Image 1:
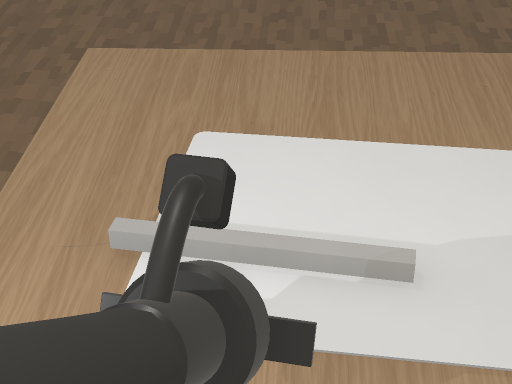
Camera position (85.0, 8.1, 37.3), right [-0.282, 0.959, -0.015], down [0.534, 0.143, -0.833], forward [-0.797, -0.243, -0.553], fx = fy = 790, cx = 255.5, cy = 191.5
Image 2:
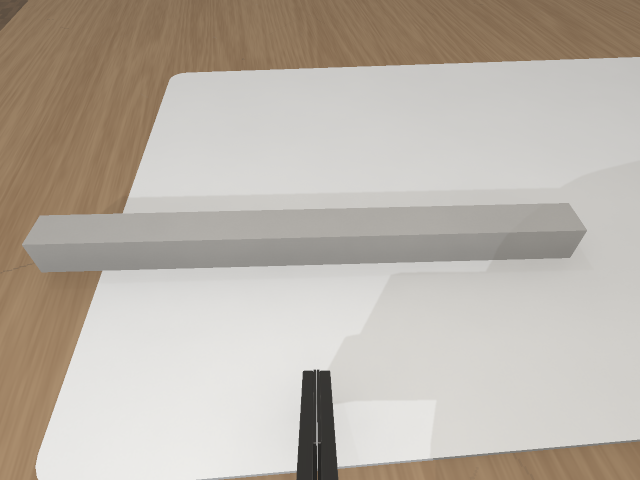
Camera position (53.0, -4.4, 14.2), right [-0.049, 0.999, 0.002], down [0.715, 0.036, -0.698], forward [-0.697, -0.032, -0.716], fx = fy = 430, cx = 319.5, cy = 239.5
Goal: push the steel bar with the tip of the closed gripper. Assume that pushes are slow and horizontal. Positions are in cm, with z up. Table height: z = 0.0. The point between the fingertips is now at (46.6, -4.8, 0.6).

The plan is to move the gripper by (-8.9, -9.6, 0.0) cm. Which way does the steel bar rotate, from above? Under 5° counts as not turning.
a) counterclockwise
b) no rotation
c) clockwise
c

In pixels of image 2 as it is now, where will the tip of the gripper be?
(128, 203)

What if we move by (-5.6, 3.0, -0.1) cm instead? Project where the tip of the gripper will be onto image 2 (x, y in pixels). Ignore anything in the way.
(394, 264)

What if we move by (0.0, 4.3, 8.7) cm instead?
(551, 184)

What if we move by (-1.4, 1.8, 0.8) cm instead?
(371, 340)

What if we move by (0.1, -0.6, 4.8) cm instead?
(290, 306)

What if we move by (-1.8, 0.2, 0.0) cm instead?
(323, 341)
